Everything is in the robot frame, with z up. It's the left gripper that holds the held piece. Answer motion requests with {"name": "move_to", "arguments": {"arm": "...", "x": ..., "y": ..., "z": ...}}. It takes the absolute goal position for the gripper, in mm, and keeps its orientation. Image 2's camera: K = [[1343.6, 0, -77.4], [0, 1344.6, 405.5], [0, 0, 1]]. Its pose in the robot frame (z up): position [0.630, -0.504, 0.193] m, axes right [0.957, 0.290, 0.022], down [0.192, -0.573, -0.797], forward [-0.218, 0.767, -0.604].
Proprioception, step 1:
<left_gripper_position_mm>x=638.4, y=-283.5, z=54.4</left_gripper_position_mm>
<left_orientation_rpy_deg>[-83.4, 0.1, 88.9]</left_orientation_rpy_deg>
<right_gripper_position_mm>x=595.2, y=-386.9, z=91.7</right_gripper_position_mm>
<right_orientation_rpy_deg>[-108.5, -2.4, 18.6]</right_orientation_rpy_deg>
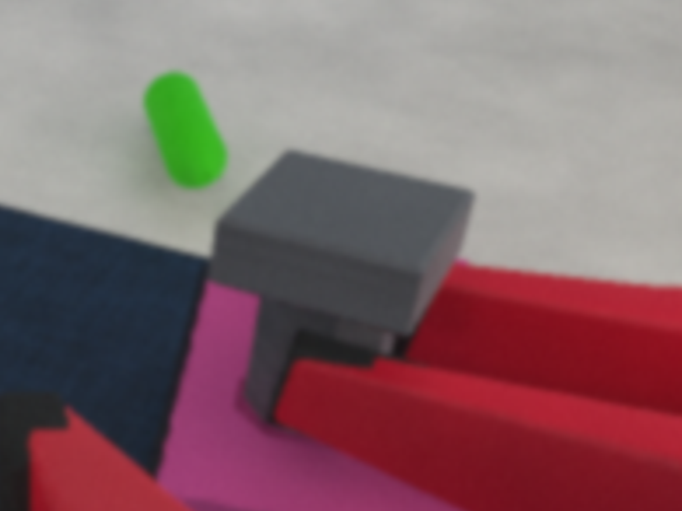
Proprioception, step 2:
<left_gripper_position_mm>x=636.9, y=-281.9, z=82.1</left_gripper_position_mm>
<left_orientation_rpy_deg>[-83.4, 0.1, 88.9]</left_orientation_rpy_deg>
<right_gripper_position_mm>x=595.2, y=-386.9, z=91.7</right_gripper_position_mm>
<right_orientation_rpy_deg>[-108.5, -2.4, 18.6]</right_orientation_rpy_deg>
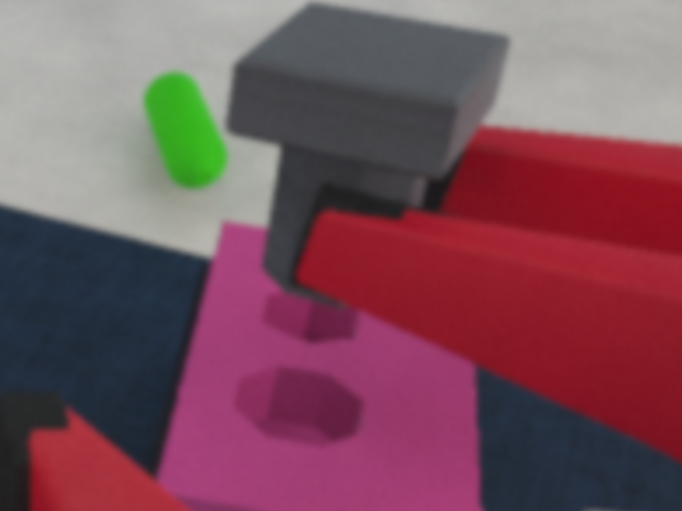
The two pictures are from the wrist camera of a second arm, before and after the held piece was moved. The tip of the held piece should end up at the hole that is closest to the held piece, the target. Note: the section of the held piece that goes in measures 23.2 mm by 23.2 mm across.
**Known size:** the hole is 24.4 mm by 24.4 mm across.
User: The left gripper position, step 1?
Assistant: x=638.4, y=-283.5, z=54.4

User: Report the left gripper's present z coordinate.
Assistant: 82.1

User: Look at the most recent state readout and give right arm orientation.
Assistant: [-108.5, -2.4, 18.6]
